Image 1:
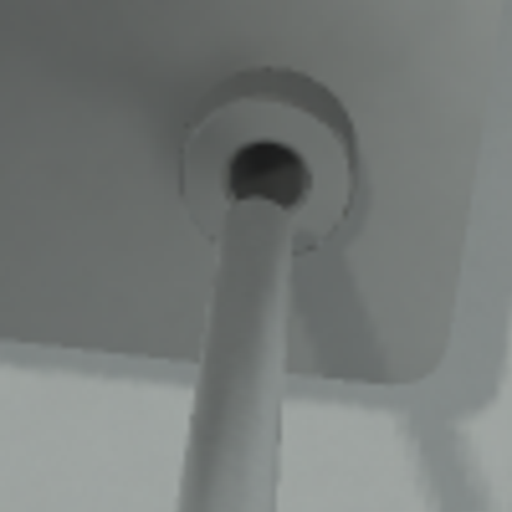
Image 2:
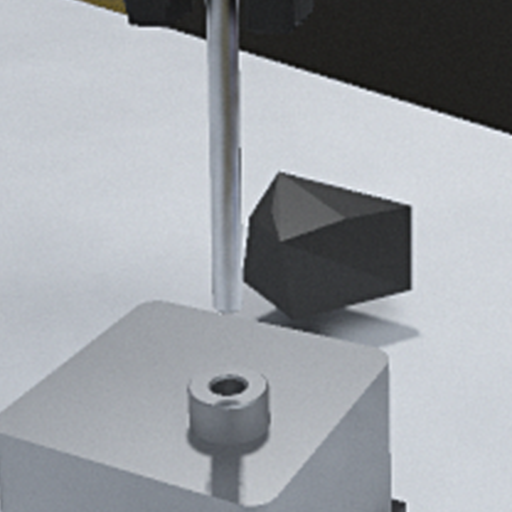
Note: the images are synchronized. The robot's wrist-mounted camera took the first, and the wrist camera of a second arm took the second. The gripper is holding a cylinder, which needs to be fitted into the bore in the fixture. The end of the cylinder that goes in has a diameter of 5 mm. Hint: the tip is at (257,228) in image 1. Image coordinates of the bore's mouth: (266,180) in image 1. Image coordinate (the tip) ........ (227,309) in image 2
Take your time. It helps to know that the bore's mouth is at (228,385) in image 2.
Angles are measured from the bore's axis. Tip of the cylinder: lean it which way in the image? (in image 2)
Right
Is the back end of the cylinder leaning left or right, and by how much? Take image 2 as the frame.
Right, 2°
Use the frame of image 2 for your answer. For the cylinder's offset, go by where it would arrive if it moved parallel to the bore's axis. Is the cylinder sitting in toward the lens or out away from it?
out
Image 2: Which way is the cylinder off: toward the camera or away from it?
Away from the camera, 1.5 mm.
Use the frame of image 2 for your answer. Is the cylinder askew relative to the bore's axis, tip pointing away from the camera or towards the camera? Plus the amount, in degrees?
Towards, 2 degrees
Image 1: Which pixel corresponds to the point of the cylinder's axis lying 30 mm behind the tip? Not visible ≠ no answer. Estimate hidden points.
(236,419)
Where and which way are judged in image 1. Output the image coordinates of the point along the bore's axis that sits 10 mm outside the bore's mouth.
(260,233)
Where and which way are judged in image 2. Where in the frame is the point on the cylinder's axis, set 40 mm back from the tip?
(223,71)
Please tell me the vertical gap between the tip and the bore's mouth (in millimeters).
12.9 mm
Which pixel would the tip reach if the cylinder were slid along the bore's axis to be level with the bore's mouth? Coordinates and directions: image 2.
(231,380)
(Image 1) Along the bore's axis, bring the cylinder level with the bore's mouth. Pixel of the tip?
(265,161)
